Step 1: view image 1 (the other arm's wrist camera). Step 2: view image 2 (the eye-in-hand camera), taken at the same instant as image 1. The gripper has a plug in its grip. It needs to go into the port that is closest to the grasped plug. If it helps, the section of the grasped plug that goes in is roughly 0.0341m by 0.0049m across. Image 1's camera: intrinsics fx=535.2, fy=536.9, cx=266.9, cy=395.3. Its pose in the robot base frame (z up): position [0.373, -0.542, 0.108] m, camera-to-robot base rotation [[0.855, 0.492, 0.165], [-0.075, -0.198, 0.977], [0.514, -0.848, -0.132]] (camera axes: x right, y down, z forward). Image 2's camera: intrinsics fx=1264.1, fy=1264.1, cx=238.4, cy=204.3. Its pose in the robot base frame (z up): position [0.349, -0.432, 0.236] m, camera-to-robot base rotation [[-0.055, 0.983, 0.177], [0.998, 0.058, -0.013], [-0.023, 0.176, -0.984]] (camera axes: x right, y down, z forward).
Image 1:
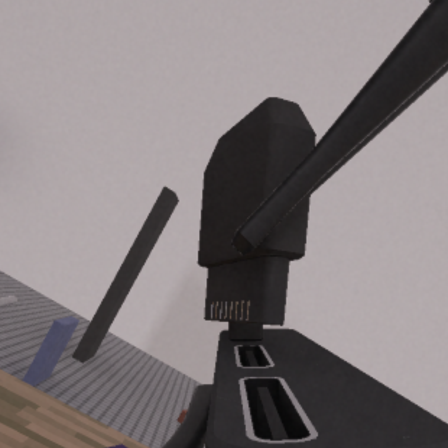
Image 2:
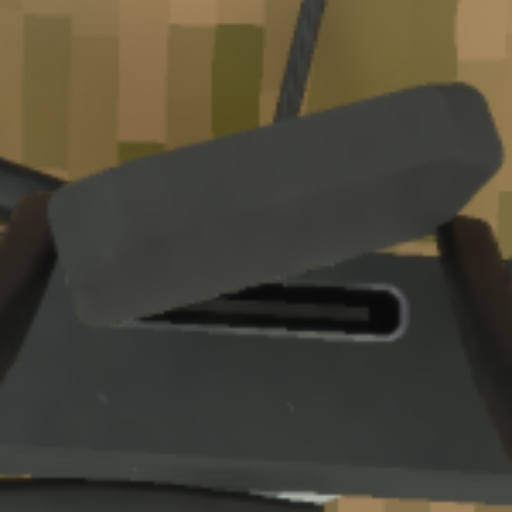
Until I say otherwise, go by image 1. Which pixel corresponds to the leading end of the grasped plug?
(239, 322)
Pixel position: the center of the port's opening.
(251, 354)
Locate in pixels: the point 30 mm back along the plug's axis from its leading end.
(251, 168)
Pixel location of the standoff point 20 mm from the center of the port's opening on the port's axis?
(250, 254)
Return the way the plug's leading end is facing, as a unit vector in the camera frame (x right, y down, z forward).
[-0.09, 0.99, 0.12]
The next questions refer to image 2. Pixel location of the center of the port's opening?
(247, 304)
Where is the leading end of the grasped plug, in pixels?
(249, 264)
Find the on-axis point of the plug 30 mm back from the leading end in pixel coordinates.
(277, 188)
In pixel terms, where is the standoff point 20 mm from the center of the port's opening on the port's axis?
(250, 245)
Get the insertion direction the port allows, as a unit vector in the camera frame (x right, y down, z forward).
[-0.01, 0.36, 0.93]
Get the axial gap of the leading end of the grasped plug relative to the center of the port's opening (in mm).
6.6 mm
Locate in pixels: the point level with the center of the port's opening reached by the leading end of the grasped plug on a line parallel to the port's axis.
(248, 283)
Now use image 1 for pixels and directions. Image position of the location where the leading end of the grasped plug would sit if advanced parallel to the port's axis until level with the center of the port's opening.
(239, 355)
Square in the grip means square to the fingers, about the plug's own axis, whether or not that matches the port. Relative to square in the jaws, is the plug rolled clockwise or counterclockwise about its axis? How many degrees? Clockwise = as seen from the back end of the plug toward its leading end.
Counterclockwise, 20°
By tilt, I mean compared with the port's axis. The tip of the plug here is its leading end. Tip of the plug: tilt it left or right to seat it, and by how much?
Right by 6°
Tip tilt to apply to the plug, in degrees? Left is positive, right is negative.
-6°
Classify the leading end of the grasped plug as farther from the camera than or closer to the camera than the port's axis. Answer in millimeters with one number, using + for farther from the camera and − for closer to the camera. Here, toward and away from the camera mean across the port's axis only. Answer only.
-0.1
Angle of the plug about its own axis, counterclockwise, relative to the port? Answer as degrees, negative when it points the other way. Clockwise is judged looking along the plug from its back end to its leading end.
20
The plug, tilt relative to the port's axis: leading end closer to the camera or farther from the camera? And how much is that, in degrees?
Closer, 4°
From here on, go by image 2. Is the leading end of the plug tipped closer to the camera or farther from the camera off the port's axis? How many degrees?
Farther, 6°
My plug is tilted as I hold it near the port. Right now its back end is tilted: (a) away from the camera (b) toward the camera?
b
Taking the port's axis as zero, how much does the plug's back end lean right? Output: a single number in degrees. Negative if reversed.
4
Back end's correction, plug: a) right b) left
b
